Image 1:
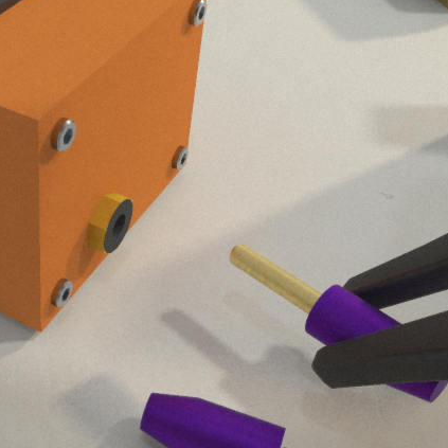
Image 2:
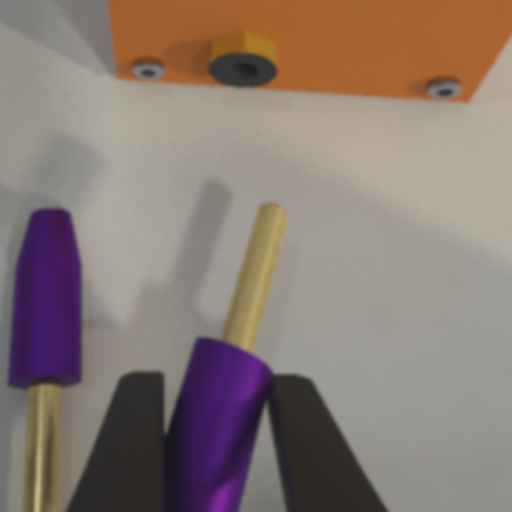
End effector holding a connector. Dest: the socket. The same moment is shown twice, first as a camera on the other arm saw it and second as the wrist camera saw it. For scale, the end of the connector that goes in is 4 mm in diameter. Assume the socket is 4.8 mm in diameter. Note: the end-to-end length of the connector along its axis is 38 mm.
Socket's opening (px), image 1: [118, 226]
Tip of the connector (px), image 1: [234, 251]
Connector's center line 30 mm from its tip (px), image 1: [390, 352]
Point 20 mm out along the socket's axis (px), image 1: [221, 268]
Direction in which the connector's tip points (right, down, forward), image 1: [-0.66, -0.46, 0.60]
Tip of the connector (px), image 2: [274, 208]
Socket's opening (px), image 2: [242, 70]
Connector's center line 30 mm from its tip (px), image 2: [198, 481]
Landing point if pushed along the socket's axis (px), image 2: [270, 69]
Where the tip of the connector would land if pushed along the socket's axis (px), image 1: [129, 209]
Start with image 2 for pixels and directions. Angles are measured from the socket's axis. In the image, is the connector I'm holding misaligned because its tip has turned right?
Yes
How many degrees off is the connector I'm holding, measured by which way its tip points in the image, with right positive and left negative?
16°
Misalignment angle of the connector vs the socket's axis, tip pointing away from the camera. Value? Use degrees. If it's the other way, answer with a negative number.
3
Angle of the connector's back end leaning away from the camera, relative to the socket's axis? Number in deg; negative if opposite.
-3
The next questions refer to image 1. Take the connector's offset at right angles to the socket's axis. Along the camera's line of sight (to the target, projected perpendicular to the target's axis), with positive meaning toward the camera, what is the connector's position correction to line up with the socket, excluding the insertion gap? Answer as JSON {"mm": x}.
{"mm": 2.3}
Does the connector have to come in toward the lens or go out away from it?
in
